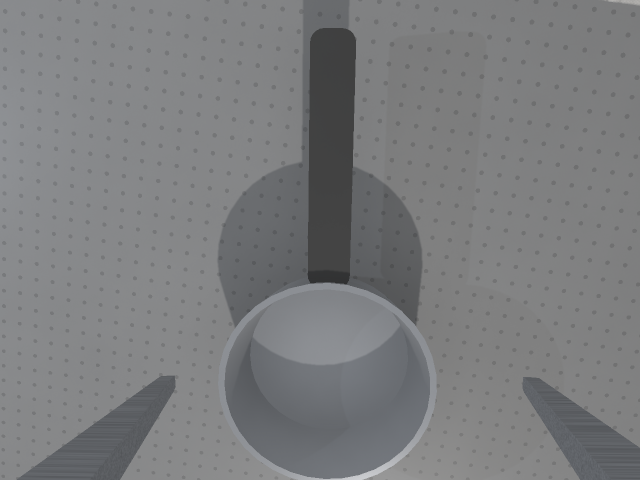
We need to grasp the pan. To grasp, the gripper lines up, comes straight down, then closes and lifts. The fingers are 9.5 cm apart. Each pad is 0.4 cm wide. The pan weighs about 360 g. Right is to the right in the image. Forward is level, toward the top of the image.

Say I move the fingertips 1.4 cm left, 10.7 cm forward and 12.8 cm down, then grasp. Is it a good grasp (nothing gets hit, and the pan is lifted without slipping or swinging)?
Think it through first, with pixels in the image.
Open fingertips: [220, 53] and [416, 47]
Their height above the table: 3.4 cm
Way in: clear.
The fingers overlap it by 0.3 cm from their tips.
Width at the pads: 2.1 cm
Once gripped, the pads press on it head-on.
Weight: about 360 g
Center of mass: [328, 348], 16.3 cm horizontally from the middle of where it's gripped
That's more twist than the pads can resist.
Answer: No
